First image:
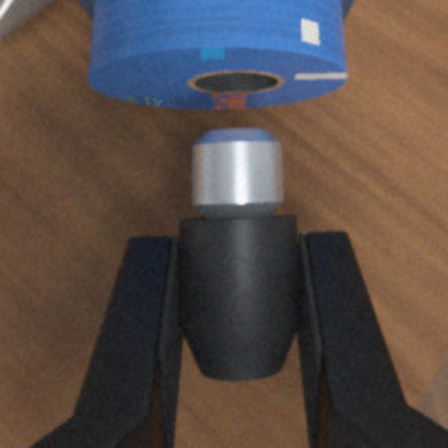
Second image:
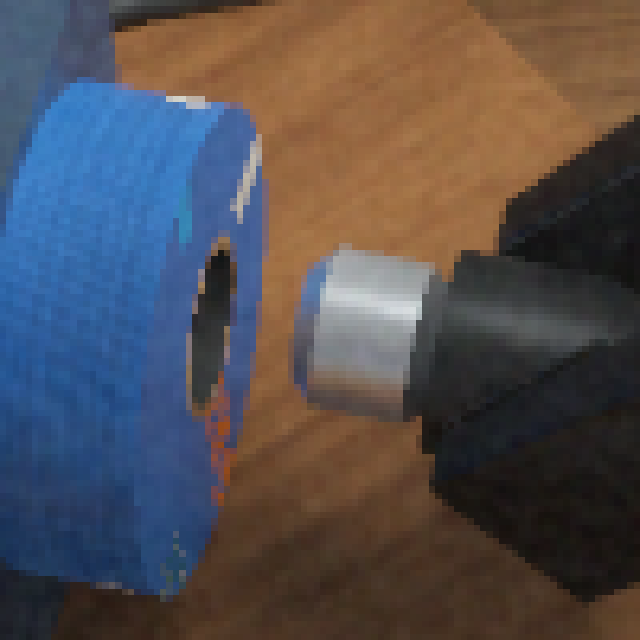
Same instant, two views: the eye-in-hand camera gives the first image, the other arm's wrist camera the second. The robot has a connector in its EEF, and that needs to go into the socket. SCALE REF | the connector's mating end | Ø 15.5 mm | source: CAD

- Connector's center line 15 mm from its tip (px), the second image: (452, 353)
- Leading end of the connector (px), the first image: (236, 132)
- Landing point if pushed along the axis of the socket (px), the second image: (208, 305)
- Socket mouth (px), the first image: (236, 83)

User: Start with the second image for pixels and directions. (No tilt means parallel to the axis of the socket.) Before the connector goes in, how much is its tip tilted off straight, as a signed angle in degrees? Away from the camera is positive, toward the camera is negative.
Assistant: -3°
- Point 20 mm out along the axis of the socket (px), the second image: (407, 363)
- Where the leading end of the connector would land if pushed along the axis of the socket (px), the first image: (235, 78)
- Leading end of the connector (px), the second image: (303, 321)

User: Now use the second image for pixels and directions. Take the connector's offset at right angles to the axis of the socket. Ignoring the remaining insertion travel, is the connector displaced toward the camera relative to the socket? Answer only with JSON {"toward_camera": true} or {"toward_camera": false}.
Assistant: {"toward_camera": true}

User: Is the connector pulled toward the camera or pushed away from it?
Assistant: pulled
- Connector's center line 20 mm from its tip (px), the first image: (239, 256)
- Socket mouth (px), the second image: (211, 328)

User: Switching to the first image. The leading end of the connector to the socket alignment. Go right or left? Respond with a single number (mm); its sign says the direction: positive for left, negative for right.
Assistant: 0.0
